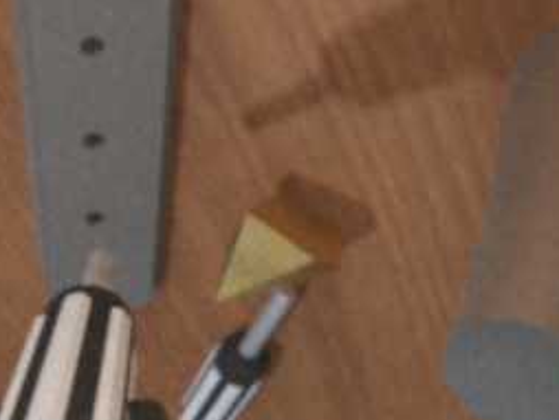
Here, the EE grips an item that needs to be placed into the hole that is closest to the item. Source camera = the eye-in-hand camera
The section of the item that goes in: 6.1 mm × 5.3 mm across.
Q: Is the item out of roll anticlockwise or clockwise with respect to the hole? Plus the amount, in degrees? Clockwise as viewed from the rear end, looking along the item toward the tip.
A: Hard to tell from this view: probably between 6 deg clockwise and 25 deg anticlockwise. A closer look or another angle would help.
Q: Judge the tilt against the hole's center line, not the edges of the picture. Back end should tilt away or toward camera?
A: away
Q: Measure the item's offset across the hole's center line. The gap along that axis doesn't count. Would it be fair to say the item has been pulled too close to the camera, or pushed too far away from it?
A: pulled
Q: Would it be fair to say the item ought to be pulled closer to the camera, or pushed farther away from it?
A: pushed
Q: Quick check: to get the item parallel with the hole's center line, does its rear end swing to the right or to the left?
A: right
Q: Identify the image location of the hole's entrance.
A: (94, 141)
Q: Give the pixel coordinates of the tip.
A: (102, 260)
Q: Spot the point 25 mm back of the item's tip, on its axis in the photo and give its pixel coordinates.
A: (93, 300)
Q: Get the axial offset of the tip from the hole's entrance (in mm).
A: 43.8 mm
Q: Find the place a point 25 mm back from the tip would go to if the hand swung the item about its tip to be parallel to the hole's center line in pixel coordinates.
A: (108, 351)
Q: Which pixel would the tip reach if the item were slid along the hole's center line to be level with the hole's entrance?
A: (93, 133)
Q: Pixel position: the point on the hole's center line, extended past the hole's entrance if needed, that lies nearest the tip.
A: (103, 268)
